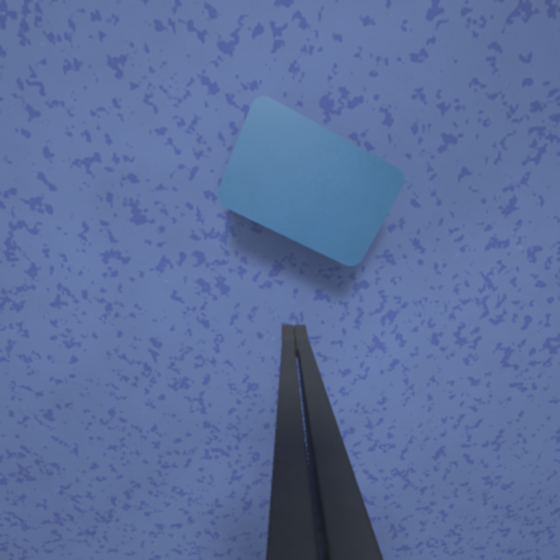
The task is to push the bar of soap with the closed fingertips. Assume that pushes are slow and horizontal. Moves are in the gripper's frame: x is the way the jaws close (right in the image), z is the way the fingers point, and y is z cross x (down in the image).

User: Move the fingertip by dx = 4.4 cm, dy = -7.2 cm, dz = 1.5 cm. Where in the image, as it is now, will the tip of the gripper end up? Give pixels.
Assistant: (377, 201)

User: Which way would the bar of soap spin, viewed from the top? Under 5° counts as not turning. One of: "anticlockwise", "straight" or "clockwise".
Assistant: anticlockwise
